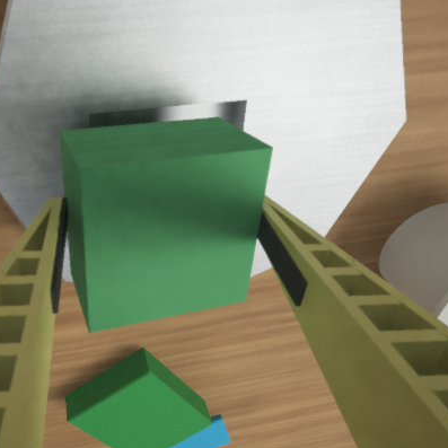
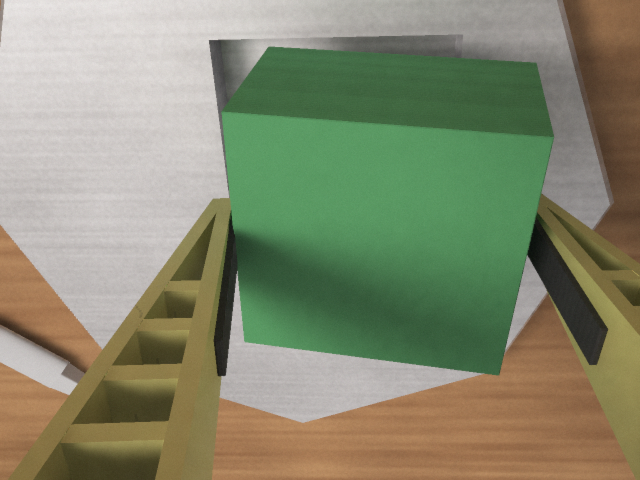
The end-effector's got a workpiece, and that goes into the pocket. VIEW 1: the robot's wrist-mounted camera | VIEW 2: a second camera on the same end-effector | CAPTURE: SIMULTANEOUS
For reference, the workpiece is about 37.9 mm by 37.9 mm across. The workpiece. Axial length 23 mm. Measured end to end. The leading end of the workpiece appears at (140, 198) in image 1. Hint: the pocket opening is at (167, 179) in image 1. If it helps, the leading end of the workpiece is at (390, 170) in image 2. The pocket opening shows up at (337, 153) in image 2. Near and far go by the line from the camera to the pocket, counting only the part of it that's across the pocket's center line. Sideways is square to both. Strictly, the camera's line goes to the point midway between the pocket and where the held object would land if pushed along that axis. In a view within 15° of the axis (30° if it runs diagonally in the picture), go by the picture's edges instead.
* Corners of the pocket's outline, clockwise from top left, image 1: (88, 113), (247, 99), (230, 231), (99, 248)
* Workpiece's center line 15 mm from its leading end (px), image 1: (162, 226)
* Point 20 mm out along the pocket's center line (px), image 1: (189, 218)
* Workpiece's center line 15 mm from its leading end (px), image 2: (380, 222)
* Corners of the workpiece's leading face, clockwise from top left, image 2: (268, 46), (536, 62), (494, 276), (279, 253)
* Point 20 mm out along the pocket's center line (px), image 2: (331, 212)
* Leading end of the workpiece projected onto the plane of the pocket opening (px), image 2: (389, 150)
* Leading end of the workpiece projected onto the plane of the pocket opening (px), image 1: (135, 184)
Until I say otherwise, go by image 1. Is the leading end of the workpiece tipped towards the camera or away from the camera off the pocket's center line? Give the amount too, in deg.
0 degrees
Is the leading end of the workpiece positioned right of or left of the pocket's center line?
Left
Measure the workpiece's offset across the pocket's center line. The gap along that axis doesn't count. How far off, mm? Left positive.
8.3 mm
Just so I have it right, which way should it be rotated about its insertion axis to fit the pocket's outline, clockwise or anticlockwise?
Anticlockwise
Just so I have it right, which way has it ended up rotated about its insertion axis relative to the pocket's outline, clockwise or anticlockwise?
Clockwise
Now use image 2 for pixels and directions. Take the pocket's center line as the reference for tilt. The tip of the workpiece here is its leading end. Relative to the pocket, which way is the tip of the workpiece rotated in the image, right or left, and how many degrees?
Right, 7 degrees
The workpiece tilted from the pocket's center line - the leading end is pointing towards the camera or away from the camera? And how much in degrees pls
3 degrees towards
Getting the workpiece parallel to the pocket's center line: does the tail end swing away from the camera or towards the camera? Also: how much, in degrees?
3 degrees towards
